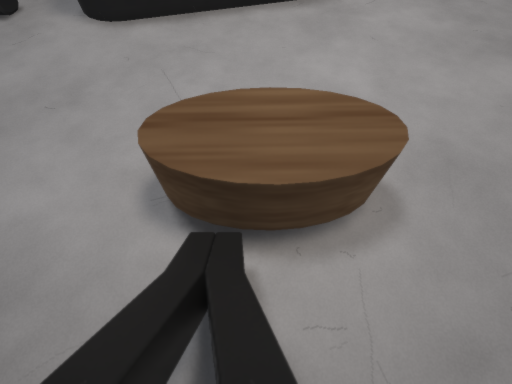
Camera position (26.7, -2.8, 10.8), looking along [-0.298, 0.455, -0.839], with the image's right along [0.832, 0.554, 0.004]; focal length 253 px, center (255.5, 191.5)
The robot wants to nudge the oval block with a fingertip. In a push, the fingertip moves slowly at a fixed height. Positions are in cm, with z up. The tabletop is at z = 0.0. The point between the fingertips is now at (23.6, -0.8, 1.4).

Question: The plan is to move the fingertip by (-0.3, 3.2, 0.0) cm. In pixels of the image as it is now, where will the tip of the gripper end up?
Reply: (256, 188)

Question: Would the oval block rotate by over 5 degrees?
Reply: No.
